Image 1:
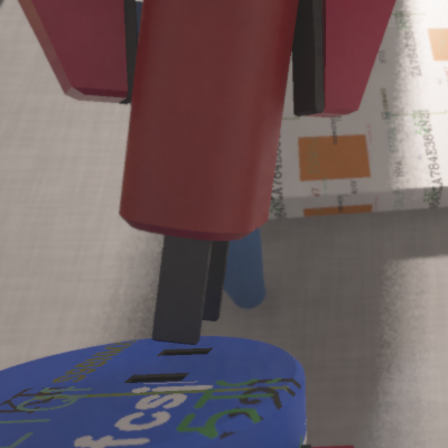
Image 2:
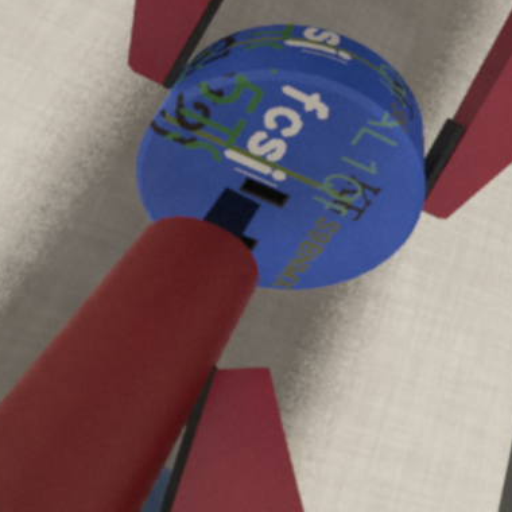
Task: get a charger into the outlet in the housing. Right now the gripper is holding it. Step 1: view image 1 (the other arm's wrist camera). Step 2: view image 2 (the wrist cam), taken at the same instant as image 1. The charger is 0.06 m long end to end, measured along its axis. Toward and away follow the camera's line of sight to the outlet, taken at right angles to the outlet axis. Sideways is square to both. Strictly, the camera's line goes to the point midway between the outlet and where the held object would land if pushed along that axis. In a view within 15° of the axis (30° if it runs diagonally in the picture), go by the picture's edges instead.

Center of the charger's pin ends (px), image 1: [188, 329]
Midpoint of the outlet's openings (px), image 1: [172, 363]
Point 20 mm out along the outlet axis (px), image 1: [165, 243]
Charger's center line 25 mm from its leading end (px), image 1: [207, 174]
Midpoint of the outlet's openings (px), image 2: [249, 216]
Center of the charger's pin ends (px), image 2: [227, 223]
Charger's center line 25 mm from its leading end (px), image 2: [157, 330]
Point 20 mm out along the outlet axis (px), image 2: [222, 300]
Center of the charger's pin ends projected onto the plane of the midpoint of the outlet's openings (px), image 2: [236, 199]
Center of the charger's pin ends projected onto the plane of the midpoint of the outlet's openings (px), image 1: [190, 368]

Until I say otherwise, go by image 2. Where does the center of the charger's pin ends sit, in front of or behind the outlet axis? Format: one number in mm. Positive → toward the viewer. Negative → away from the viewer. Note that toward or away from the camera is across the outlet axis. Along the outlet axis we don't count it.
3

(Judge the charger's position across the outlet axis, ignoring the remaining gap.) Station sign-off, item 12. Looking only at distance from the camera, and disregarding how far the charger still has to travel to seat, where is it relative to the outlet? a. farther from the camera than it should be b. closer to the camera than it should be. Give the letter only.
b

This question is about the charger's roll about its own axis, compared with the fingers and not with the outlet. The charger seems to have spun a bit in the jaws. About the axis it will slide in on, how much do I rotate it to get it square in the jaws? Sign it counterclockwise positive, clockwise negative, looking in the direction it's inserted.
30°

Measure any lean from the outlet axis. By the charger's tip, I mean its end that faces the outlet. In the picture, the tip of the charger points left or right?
right

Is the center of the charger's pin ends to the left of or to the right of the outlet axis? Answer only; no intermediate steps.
Left

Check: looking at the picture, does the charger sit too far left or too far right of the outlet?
Too far left

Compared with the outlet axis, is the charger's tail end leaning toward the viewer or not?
Yes

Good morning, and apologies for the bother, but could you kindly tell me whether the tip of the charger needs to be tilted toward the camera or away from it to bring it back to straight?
Toward

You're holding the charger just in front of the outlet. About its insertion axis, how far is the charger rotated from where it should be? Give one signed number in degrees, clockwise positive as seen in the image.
-3°

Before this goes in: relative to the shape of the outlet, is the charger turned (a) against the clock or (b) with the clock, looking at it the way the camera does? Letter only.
a

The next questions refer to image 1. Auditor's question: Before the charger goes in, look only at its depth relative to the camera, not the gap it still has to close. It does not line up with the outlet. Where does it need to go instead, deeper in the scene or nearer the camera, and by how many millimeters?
Deeper in the scene, 4 mm

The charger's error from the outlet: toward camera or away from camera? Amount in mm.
Toward camera, 4 mm.
